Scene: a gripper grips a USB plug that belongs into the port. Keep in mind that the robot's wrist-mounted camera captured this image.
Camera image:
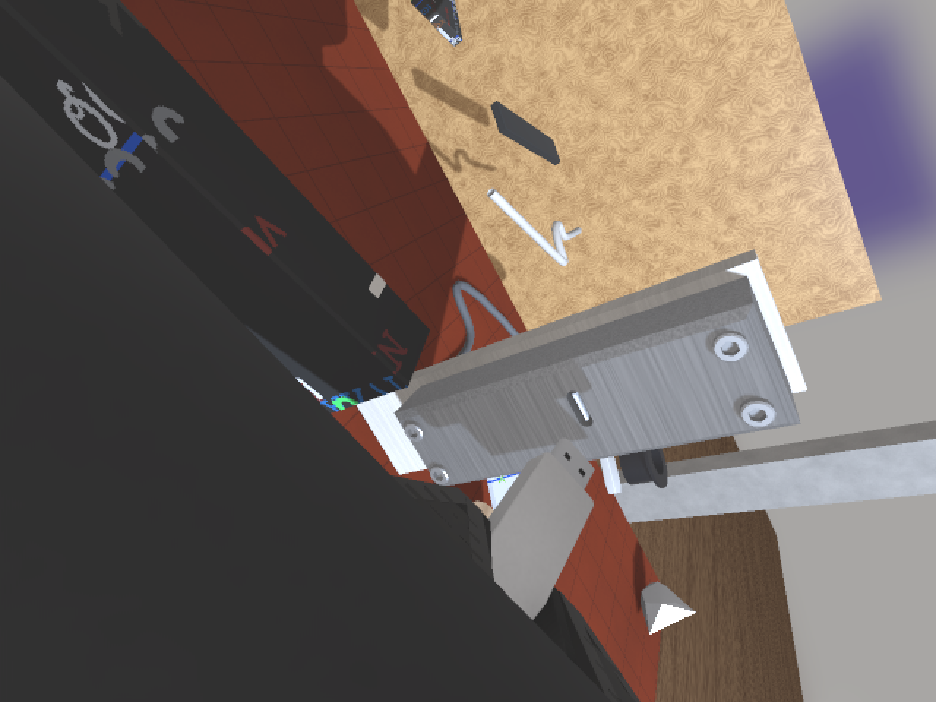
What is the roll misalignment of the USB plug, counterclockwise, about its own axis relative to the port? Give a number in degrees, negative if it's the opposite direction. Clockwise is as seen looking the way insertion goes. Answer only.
19
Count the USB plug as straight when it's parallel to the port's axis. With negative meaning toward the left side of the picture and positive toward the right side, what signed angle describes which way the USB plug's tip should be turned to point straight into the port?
-7°
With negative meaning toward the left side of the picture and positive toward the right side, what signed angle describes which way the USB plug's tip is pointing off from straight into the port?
+7°
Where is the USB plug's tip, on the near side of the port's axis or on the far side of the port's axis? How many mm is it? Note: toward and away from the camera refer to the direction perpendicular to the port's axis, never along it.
2.4 mm to the near side
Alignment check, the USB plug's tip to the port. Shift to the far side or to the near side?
Far side
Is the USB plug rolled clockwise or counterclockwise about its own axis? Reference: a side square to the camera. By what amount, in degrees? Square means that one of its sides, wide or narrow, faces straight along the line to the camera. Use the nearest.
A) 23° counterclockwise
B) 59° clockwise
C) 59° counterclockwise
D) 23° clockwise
D
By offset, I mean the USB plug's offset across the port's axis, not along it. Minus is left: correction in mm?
-2.6 mm
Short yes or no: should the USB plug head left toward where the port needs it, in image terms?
Yes
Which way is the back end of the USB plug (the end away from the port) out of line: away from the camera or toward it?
Away from the camera
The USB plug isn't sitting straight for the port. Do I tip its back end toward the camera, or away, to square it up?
Toward
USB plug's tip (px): (576, 454)
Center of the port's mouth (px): (579, 409)
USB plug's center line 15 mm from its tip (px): (541, 514)
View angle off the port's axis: 35°
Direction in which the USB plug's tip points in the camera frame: [0.53, -0.45, 0.72]
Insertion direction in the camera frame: [0.40, -0.41, 0.82]
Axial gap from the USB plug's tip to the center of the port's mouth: 17.0 mm
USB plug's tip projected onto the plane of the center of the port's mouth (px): (595, 405)
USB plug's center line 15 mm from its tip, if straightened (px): (555, 514)
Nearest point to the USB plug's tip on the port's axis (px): (559, 458)
